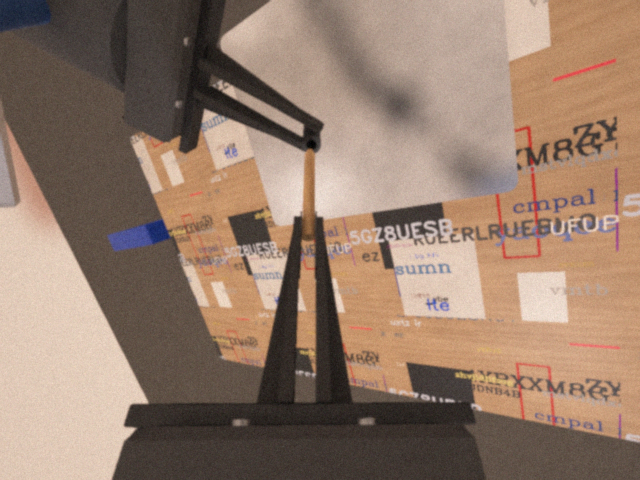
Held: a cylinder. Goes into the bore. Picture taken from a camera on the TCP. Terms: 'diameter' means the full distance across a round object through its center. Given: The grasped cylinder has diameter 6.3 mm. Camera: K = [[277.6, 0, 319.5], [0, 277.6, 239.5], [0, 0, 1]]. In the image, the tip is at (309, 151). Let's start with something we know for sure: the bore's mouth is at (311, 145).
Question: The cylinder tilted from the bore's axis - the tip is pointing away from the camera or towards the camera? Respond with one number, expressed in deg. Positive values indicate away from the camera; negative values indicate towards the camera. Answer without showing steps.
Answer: -16.8
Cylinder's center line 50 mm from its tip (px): (308, 218)
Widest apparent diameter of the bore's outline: 11 px
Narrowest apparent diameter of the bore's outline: 11 px
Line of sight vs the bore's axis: 21.0°
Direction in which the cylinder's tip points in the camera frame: [-0.01, -0.84, 0.55]
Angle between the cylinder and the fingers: 1.5°
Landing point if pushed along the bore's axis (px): (310, 146)
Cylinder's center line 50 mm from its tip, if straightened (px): (308, 195)
